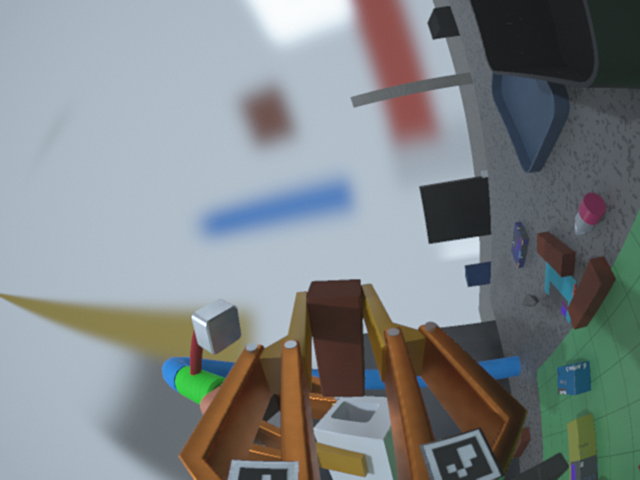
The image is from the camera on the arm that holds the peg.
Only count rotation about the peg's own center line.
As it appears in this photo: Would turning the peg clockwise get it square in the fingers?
No

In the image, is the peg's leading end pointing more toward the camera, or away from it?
Away
